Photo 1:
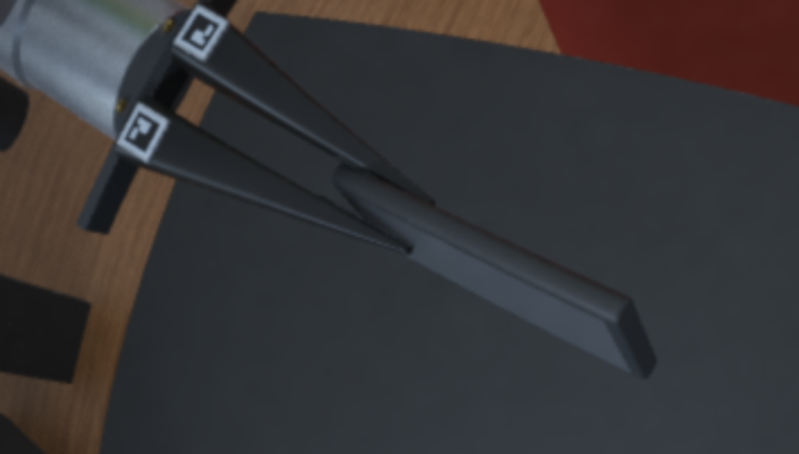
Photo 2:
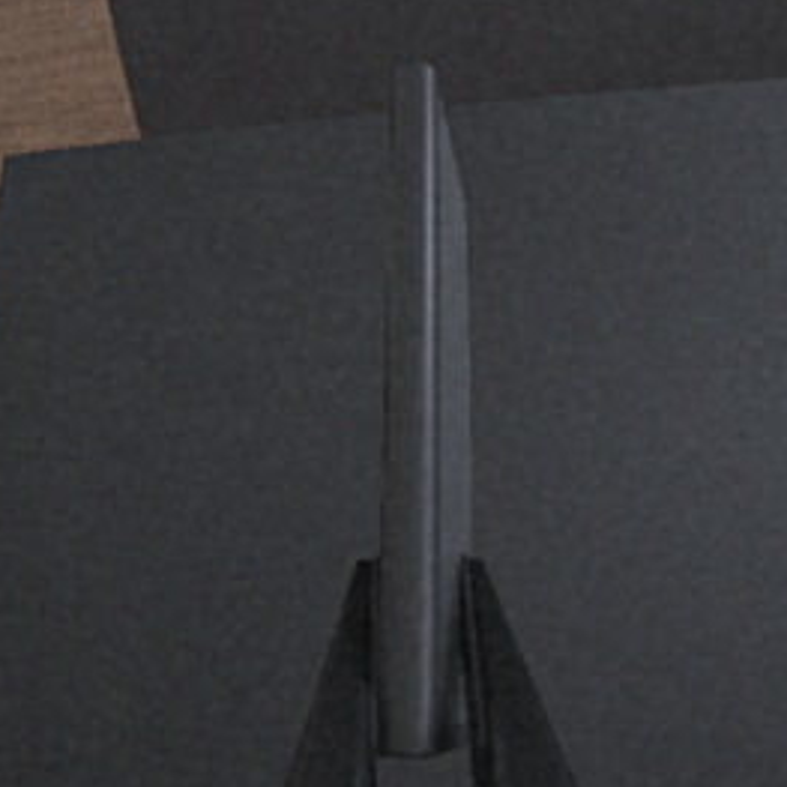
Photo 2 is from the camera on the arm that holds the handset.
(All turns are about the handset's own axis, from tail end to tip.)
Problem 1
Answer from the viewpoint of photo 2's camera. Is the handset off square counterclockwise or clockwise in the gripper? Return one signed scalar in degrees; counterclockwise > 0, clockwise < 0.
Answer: 12
